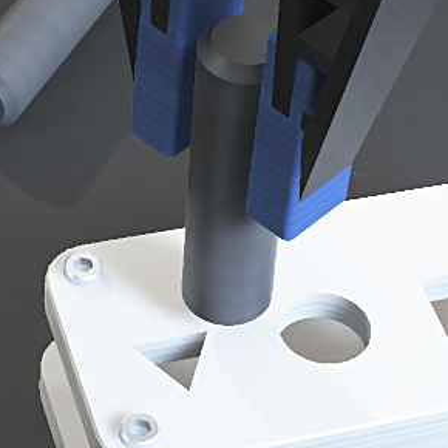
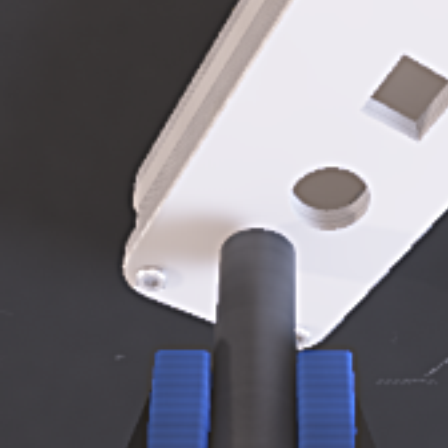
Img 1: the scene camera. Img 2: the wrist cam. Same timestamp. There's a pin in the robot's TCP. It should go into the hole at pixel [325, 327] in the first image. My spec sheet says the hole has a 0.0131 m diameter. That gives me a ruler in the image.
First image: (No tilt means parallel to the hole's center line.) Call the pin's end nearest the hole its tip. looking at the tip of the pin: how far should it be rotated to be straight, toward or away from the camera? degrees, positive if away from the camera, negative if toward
-2°
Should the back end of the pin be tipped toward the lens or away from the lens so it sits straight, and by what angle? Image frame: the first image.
Away from the lens, 2°
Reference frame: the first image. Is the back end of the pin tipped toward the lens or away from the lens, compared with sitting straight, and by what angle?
Toward the lens, 2°
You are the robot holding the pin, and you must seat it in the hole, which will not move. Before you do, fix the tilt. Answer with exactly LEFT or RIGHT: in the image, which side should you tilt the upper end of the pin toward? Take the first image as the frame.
RIGHT
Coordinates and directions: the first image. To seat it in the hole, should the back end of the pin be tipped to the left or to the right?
right
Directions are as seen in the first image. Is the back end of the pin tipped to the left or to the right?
left
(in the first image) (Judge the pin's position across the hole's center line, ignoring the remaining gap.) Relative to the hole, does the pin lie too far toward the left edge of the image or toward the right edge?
It lies too far toward the left edge.
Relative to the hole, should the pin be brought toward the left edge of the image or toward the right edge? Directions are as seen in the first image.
It should be brought toward the right edge.
